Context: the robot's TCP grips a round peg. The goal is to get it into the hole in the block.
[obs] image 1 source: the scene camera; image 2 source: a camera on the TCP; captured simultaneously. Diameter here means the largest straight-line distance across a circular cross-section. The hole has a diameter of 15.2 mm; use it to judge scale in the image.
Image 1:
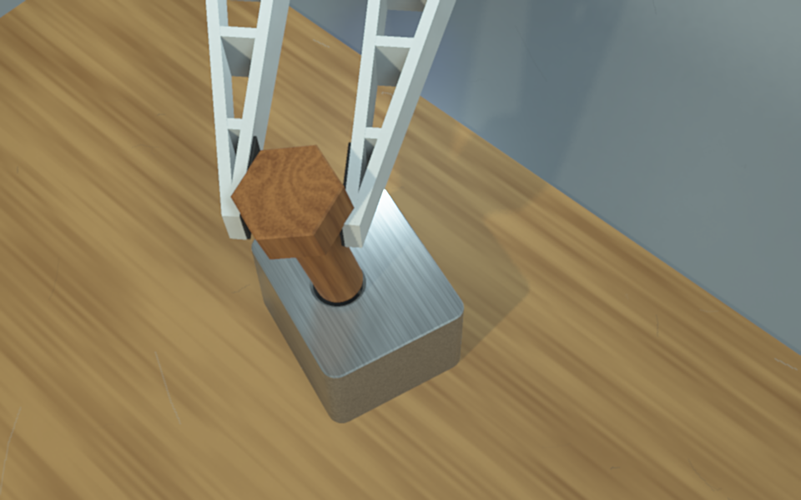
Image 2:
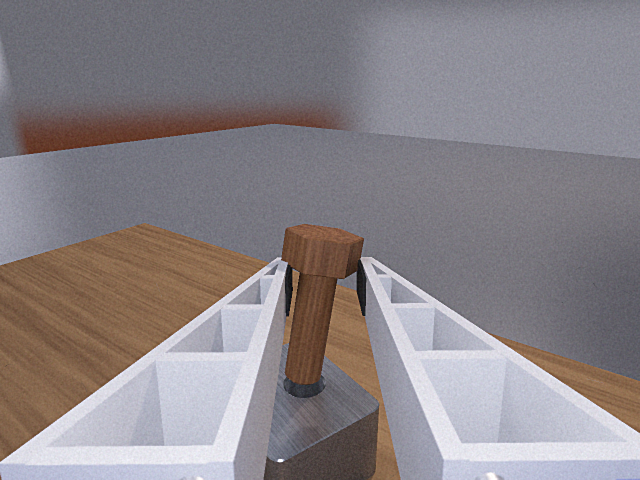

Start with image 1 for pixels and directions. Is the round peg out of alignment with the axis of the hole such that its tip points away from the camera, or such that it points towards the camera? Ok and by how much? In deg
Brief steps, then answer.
Tip at (340, 281)
50 mm back along its center line: (295, 206)
If it were straight, that would be at (329, 182)
The difference has a component of 17.0 px towards the camera
At about 3.18 px/mm, that's 17.0 / 3.18 = 5.3 mm
Its top leans asin(5.3 / 50) = 6° that way, so its tip points away from the camera
So: 6° away

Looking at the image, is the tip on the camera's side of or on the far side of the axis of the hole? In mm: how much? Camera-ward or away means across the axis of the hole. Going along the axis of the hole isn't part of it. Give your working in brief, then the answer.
Image 1: tip at (340, 281), hole at (337, 283)
Image 2: tip at (302, 377), hole at (304, 383)
Let g be the gap along the axis, d the offset away from image 1's camera, and s the offset to the right in image 1
s ≈ 0.8 mm
In image 1 it looks 0.4 mm out along the axis: 0.51 g + 0.86 d = 0.4
In image 2 it looks 2.3 mm out along the axis: 0.78 g - 0.62 d - 0.11 s = 2.3
Solving: g = 2.3 mm, d = -0.9 mm
So: 0.9 mm to the camera's side

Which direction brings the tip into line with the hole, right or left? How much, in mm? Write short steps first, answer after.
Tip at (340, 281), hole at (337, 283)
Gap along the axis ≈ 2.3 mm
Pushed straight in, it lands at (340, 285)
Its miss has a component of 2.5 px right
Scale that way ≈ 3.37 px/mm
Offset = 2.5 / 3.37 = 0.7 mm
So: 0.7 mm left
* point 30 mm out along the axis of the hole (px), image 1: (331, 227)
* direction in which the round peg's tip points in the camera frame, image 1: [0.18, 0.41, 0.89]
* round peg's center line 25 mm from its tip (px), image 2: (311, 318)
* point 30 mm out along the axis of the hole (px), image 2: (303, 316)
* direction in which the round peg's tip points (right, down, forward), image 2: [-0.15, 0.96, 0.21]
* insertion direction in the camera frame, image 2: [0.00, 0.93, 0.36]
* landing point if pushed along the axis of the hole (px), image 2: (302, 381)
